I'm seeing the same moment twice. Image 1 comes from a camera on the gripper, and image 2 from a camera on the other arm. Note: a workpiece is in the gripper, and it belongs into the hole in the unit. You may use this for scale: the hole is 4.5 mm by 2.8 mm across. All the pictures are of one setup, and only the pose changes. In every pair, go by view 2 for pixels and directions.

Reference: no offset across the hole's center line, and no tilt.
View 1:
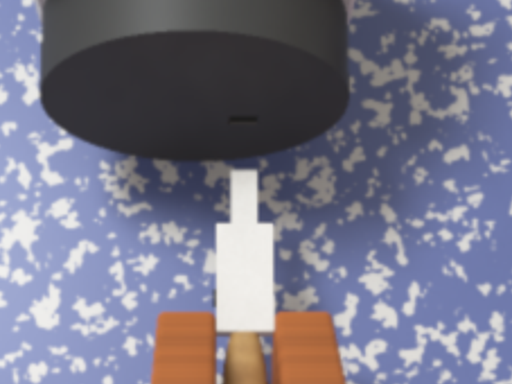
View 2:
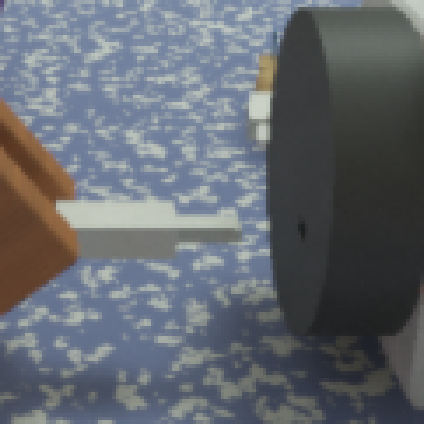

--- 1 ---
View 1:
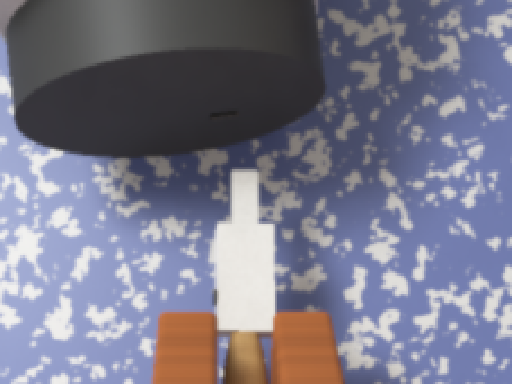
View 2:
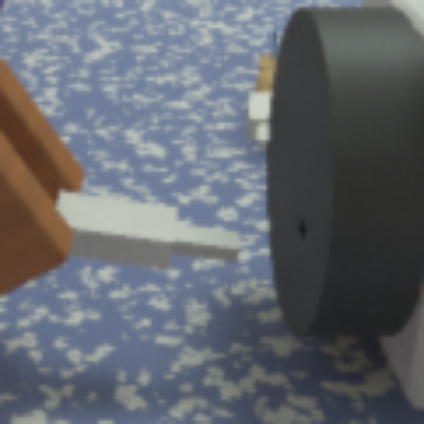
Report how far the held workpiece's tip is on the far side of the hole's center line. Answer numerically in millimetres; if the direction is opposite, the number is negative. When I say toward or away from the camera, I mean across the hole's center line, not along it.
-1.1
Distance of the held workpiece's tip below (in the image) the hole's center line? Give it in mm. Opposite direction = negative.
2.6
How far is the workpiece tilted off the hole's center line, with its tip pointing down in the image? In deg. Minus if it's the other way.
8
